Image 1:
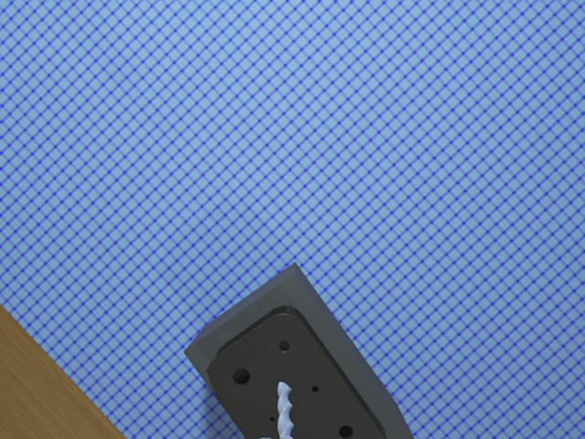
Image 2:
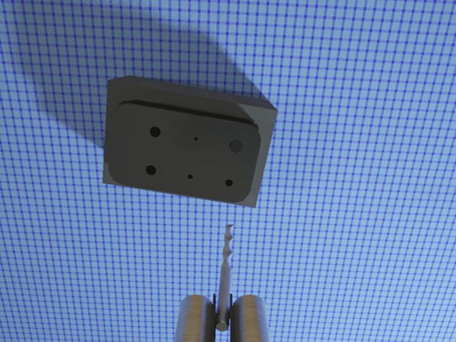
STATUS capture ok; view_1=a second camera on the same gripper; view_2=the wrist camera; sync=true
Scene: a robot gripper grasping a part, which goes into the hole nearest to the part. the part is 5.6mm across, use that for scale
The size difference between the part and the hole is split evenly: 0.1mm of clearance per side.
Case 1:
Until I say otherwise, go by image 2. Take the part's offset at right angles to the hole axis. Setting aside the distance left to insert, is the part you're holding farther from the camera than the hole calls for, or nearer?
Farther
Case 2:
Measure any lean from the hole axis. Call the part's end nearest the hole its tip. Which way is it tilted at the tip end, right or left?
right
